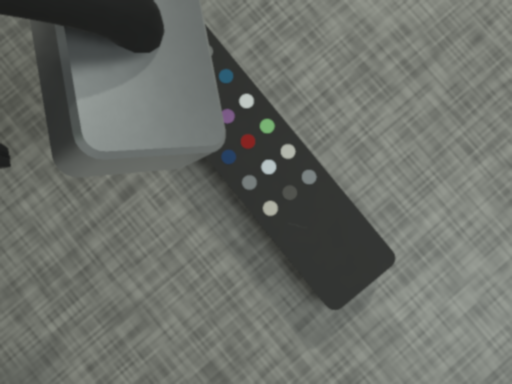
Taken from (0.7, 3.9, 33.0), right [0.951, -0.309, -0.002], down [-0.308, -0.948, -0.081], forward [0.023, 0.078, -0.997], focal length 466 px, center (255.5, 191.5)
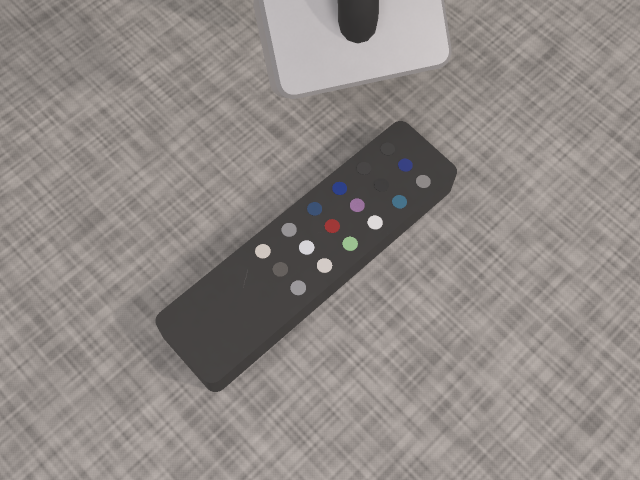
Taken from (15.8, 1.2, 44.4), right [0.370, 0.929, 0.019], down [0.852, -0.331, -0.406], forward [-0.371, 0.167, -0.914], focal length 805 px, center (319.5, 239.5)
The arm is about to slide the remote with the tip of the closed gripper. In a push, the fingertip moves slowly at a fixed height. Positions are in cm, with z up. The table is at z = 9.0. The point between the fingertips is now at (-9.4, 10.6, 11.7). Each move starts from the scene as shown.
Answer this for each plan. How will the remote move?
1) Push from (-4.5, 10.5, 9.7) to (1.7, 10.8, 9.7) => It slides, and turns clockwise by about 25° (seen from above).
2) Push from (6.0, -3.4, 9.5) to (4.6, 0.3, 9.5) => It slides along with almost no turn.
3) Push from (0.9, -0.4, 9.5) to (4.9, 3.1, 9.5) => It slides, and turns counterclockwise by about 25° (seen from above).
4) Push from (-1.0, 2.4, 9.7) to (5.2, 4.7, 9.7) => It slides, and turns counterclockwise by about 30° (seen from above).
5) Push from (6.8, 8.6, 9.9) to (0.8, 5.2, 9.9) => It slides, and turns clockwise by about 30° (seen from above).
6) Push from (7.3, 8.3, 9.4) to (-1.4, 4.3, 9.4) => It slides, and turns clockwise by about 45° (seen from above).
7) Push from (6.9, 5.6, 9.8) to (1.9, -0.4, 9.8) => It slides, and turns clockwise by about 30° (seen from above).
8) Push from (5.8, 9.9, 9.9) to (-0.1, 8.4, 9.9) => It slides, and turns counterclockwise by about 30° (seen from above).
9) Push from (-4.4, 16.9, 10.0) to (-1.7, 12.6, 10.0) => It slides along with almost no turn.
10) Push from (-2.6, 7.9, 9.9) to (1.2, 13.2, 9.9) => It slides, and turns clockwise by about 25° (seen from above).
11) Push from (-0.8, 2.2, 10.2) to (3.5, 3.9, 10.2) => It slides, and turns counterclockwise by about 20° (seen from above).
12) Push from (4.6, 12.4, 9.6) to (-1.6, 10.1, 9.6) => It slides, and turns counterclockwise by about 30° (seen from above).
